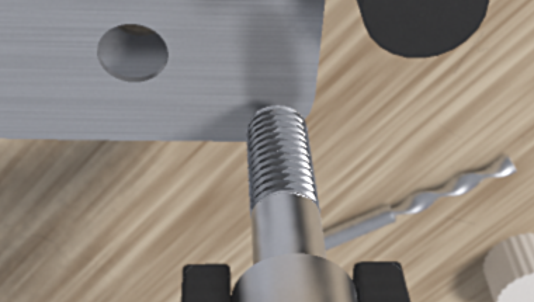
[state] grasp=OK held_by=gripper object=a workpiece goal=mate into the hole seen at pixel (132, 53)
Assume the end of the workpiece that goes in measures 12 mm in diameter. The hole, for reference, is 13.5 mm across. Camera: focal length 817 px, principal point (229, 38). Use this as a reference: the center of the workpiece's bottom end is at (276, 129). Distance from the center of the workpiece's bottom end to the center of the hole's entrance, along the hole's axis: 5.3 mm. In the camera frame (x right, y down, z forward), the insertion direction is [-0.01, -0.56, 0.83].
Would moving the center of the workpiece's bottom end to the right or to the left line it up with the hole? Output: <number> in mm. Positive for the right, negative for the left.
-27.7
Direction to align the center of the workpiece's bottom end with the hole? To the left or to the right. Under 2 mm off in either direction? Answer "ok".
Left
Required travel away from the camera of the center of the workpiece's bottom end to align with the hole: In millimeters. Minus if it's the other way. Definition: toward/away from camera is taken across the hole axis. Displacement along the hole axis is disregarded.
-13.3
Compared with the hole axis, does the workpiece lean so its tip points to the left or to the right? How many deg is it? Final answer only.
0°
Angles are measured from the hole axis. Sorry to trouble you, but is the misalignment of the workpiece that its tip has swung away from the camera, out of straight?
Yes
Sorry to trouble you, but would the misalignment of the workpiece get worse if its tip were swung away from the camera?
Yes
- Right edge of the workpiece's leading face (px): (306, 129)
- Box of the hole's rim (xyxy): [96, 23, 168, 82]
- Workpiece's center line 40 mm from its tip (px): (292, 288)
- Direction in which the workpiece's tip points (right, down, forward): [-0.01, -0.51, 0.86]
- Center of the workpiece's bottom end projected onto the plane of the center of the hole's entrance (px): (274, 111)
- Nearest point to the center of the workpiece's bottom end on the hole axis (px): (130, 70)
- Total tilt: 3°
